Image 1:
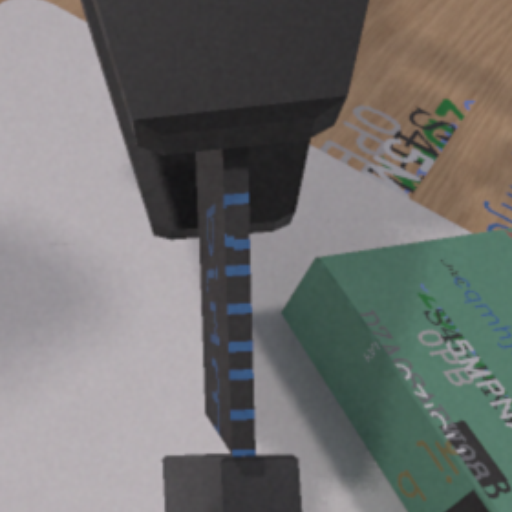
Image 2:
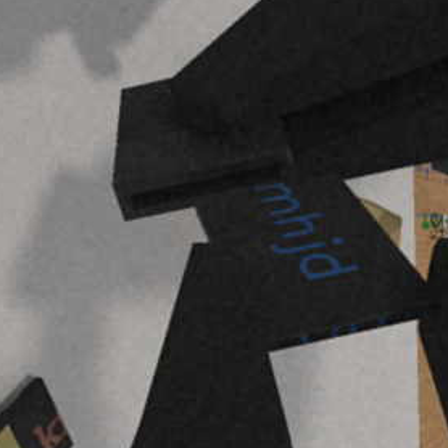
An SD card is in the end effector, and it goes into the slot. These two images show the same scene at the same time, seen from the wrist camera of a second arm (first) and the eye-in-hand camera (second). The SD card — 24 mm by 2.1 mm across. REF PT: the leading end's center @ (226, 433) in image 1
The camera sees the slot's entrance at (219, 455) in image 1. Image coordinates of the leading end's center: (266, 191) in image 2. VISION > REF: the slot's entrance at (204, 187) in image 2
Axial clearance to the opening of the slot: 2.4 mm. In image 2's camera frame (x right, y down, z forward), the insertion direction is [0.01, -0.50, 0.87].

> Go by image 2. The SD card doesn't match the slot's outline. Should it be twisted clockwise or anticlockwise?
anticlockwise
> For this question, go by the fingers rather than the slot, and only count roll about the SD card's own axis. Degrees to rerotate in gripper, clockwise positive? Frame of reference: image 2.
+4°
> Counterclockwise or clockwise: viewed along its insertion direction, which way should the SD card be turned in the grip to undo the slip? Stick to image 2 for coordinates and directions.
It should be turned clockwise in the grip.
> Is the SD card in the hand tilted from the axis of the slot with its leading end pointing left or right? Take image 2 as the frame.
Left
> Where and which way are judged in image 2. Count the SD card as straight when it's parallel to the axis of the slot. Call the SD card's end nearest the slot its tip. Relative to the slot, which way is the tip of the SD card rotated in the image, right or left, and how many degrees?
Left, 11 degrees
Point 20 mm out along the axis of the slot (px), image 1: (209, 285)
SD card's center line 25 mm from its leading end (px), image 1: (219, 188)
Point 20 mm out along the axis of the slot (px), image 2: (213, 265)
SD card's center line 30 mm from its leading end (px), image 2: (345, 318)
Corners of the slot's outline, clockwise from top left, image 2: (128, 195), (277, 163), (281, 179), (133, 210)
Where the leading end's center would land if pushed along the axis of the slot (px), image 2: (264, 183)
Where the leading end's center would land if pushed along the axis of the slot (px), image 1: (228, 456)
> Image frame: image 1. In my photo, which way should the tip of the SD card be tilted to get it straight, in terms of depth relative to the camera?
Toward the camera
